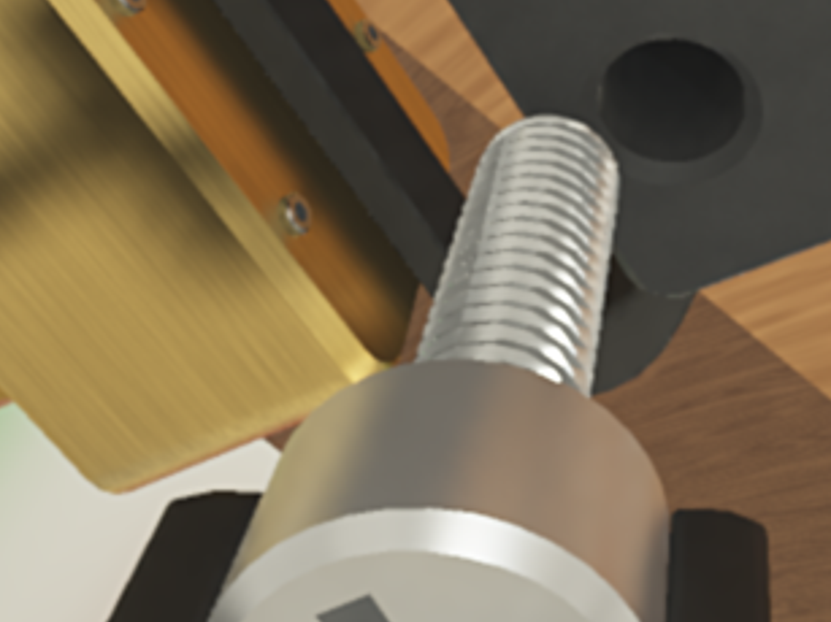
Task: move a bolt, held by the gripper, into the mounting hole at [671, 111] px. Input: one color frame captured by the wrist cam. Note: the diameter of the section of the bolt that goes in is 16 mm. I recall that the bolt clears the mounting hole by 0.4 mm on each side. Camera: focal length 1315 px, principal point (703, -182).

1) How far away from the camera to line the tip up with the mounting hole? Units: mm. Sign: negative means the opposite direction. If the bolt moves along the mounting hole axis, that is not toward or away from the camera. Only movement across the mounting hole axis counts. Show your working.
Tip at (549, 174), mounting hole at (671, 111)
Gap along the axis ≈ 2.8 mm
Pushed straight in, it lands at (552, 159)
Its miss has a component of 62.0 px away from the camera
Scale that way ≈ 7.3 px/mm
Offset = 62.0 / 7.3 = 8.5 mm
Final answer: -8.5
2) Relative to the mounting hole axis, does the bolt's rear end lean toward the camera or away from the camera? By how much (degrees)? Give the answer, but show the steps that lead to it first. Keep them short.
If it were straight, the bolt would be seen about 39° from end-on
It's seen about 32° from end-on
Its rear end leans 39 - 32 = 7° toward the camera, so its tip points away from the camera
Final answer: Toward, 7°
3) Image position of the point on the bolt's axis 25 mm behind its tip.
(516, 318)
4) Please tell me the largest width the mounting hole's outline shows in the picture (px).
150 px
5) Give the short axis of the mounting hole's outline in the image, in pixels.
124 px
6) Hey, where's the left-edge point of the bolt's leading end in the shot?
(485, 166)
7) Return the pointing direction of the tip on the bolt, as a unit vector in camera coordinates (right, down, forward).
[0.01, -0.28, 0.96]
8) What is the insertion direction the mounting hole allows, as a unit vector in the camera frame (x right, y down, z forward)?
[0.02, -0.39, 0.92]
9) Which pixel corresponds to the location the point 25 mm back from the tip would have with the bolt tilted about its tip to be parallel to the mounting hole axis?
(516, 344)
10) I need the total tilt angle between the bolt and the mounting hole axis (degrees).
7°
